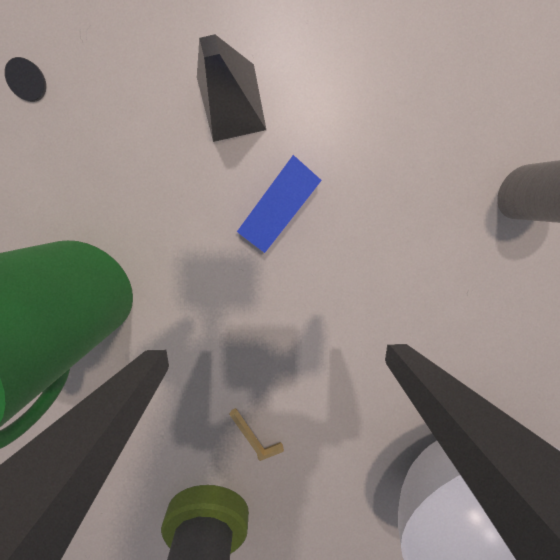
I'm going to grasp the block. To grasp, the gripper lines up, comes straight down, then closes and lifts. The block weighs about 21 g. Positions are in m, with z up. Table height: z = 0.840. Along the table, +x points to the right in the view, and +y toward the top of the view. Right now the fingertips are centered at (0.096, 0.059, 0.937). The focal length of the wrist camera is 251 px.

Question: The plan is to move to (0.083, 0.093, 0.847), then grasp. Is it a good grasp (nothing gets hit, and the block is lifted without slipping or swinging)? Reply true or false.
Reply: false
